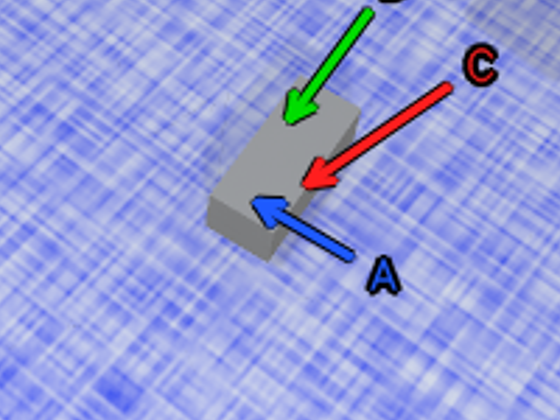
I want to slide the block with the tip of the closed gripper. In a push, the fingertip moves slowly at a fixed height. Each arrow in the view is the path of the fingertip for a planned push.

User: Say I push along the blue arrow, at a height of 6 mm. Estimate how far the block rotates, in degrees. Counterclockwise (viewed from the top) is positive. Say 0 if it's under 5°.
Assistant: -27
